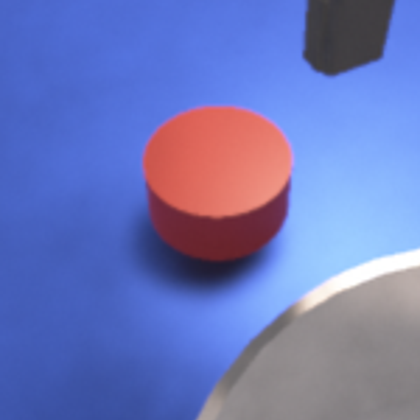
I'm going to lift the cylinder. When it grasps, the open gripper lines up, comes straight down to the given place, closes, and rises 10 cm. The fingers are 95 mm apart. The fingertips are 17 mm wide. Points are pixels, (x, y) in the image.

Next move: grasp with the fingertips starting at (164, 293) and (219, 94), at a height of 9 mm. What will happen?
It's held firmly, and lifts cleanly.
